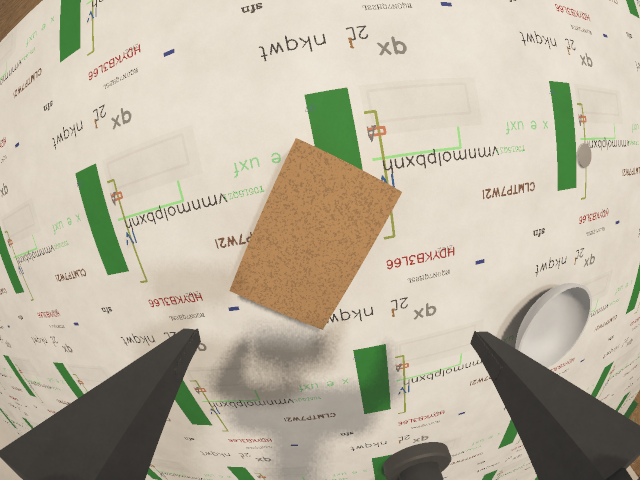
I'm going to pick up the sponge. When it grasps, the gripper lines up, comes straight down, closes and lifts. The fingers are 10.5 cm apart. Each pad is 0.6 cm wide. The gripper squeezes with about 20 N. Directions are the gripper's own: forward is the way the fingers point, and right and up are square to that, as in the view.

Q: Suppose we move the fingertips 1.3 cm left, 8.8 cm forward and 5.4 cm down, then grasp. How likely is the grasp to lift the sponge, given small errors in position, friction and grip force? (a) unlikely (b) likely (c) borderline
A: a

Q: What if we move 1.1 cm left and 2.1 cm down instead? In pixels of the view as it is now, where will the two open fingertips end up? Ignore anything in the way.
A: (185, 371) and (435, 378)

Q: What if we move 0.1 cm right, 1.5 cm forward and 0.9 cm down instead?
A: (216, 331) and (453, 334)
